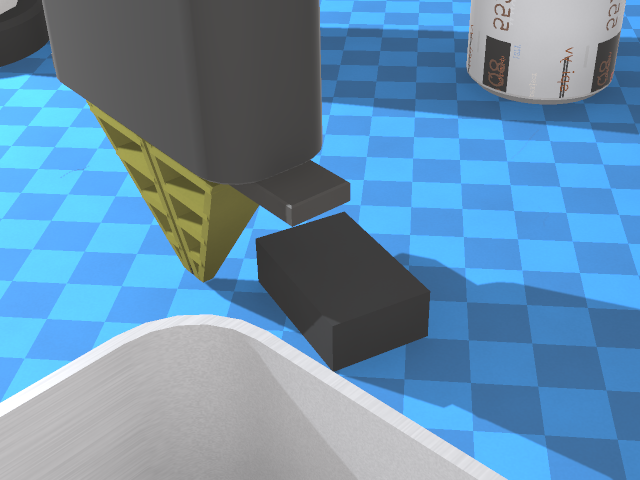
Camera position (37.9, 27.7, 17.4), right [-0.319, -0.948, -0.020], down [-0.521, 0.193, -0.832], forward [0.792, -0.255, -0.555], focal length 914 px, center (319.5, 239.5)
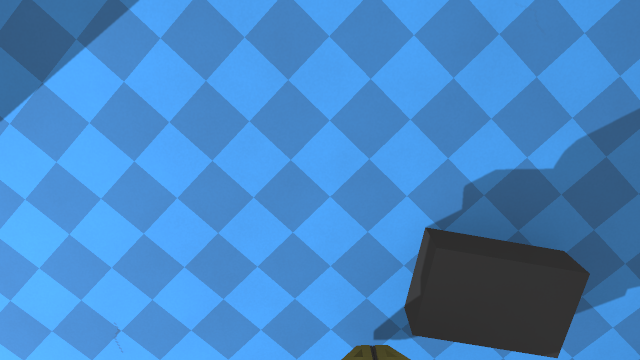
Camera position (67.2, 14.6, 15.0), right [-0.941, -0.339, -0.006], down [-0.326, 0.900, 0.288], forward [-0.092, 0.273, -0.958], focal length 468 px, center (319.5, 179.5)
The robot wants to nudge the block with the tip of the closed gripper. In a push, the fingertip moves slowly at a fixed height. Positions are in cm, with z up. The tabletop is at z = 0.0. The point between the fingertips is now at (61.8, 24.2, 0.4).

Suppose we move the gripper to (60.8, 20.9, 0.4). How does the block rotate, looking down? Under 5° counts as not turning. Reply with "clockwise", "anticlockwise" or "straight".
clockwise

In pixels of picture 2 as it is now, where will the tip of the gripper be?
(435, 282)
